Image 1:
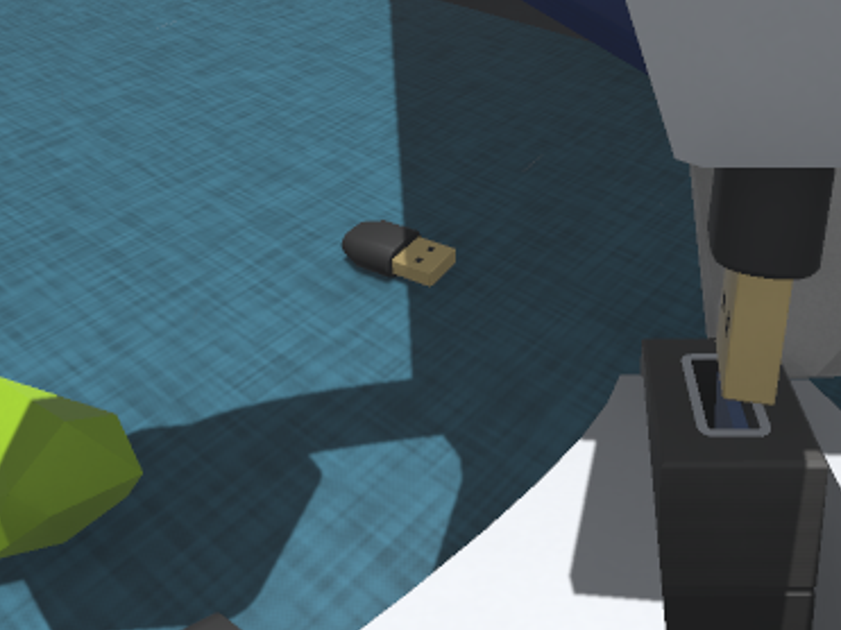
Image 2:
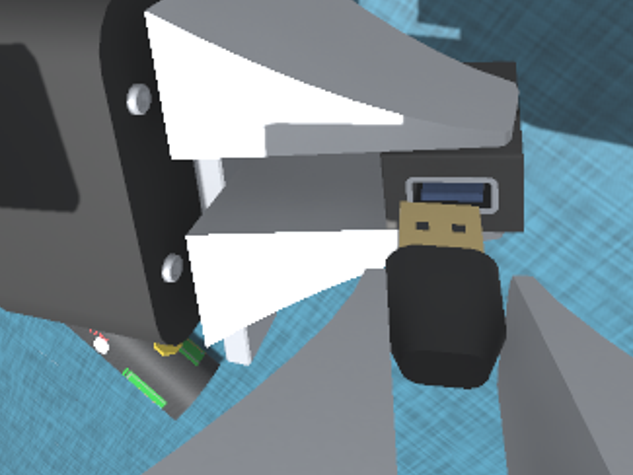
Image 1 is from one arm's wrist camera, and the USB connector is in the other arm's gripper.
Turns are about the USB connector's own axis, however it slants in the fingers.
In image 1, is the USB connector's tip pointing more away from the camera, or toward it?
Away
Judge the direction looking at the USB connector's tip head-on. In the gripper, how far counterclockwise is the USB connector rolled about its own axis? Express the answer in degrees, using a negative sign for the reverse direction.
-1
